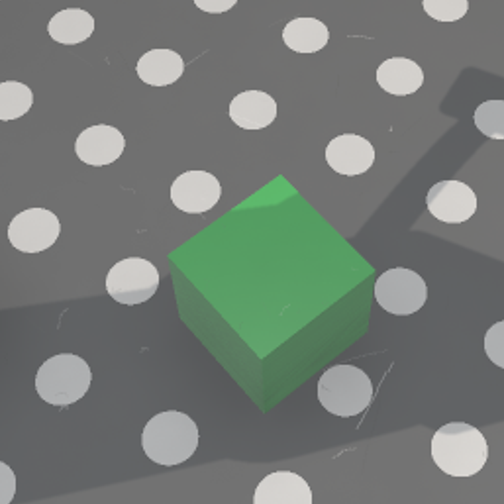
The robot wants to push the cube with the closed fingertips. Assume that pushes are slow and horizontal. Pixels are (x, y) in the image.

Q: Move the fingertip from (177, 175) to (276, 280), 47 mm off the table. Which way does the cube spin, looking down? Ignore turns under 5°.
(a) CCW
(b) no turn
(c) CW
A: b
